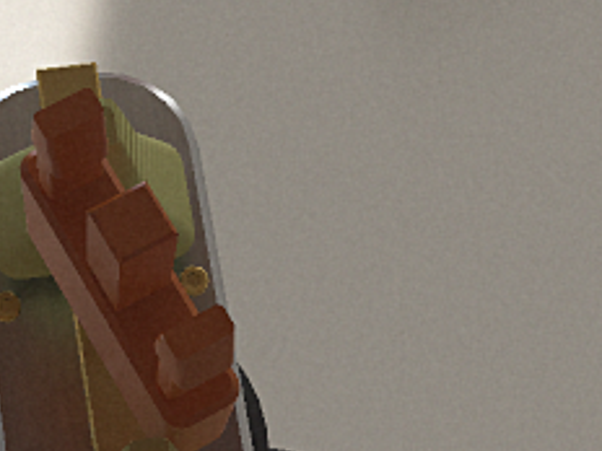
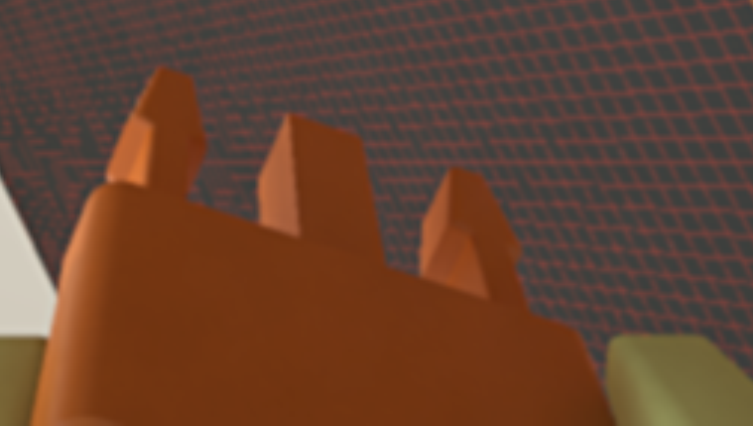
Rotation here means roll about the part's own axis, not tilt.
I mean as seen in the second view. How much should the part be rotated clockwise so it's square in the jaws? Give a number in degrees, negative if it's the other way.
-20.8
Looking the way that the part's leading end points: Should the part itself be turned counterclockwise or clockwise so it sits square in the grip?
Counterclockwise
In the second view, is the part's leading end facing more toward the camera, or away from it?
Away
